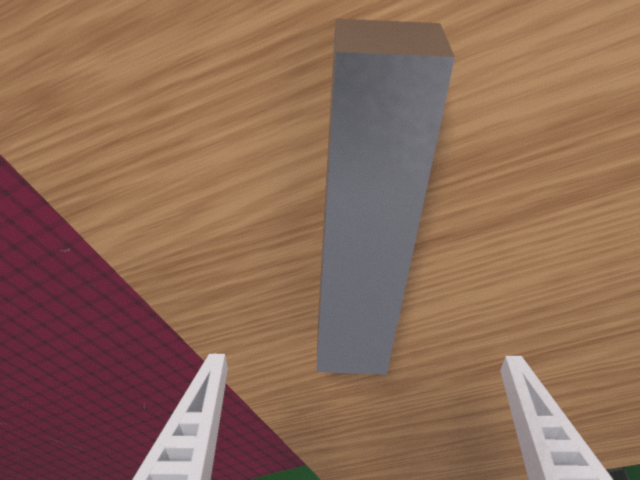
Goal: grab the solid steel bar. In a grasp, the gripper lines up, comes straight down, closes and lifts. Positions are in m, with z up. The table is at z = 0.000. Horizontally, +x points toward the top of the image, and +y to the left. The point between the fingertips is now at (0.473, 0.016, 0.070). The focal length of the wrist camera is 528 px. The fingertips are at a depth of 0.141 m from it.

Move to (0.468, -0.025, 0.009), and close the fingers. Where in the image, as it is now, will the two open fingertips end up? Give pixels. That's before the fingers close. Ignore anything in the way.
(365, 229) and (571, 230)

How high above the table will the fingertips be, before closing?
0.009 m

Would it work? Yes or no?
No

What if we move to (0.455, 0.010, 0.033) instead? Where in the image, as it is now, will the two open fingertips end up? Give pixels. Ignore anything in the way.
(265, 301) and (481, 303)
